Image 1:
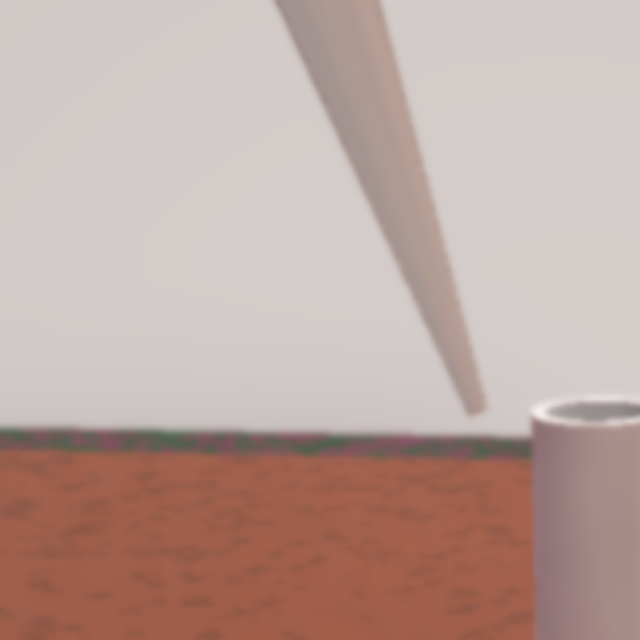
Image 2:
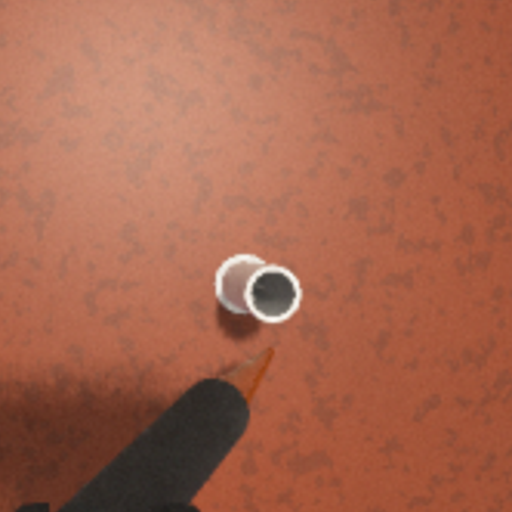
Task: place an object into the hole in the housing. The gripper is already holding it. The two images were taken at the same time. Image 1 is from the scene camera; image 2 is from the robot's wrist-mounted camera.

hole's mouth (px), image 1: [598, 410]
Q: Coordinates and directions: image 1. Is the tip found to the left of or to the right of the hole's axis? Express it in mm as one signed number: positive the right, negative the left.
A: -13
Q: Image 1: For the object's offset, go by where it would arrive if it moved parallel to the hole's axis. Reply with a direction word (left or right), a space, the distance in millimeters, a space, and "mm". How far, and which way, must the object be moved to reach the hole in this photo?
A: right 13 mm
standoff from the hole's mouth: 1 mm
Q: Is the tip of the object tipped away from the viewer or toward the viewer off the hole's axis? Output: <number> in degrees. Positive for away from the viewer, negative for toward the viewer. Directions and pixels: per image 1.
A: -16.3
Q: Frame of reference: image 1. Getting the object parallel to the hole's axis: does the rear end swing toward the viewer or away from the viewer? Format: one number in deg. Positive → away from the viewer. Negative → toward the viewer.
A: -16.3
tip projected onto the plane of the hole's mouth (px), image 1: [478, 426]
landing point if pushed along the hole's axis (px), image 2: [270, 350]
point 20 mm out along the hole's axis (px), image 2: [288, 299]
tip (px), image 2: [271, 350]
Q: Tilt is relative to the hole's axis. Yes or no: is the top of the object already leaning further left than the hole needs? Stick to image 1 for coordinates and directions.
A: yes
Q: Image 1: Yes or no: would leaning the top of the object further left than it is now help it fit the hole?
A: no
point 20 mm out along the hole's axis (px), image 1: [596, 222]
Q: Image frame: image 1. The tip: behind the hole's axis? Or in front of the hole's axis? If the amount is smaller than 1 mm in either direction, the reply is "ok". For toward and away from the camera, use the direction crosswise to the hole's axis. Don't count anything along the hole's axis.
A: in front
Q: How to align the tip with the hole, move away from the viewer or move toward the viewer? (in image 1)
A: away
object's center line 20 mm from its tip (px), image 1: [412, 230]
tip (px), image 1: [477, 412]
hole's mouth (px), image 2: [273, 294]
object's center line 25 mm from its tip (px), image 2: [246, 378]
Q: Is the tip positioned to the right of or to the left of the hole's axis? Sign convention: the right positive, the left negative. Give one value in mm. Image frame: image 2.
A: -1
